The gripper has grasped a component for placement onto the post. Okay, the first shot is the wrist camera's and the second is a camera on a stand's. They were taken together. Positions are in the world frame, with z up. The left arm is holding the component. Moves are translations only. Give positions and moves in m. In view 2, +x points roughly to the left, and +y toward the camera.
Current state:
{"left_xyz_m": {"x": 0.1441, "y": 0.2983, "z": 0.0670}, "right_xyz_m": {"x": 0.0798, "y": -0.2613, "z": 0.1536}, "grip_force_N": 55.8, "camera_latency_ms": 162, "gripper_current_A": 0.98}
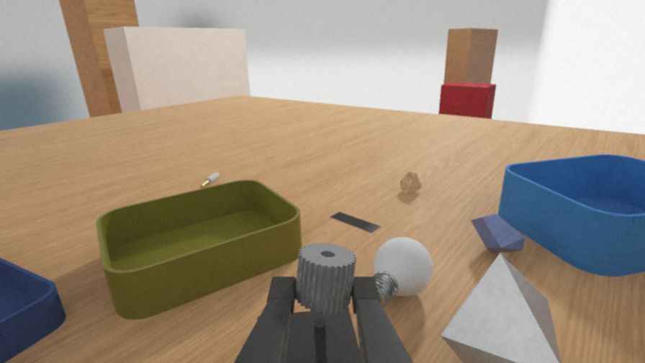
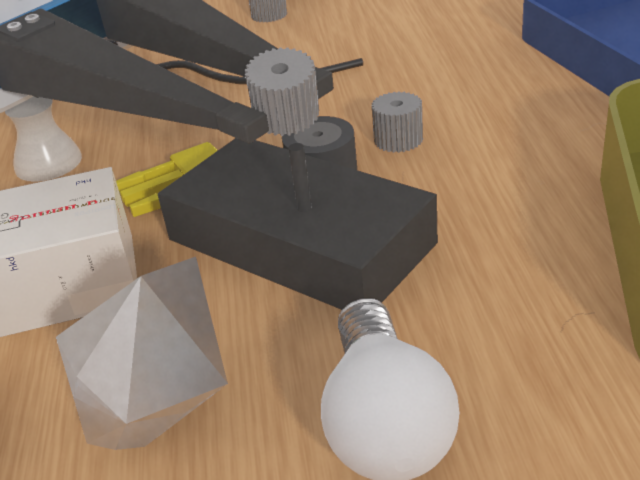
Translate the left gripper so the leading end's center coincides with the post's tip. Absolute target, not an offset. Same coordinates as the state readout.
{"x": 0.1423, "y": 0.2977, "z": 0.0534}
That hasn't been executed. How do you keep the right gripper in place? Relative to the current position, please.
{"x": 0.0000, "y": 0.0000, "z": 0.0000}
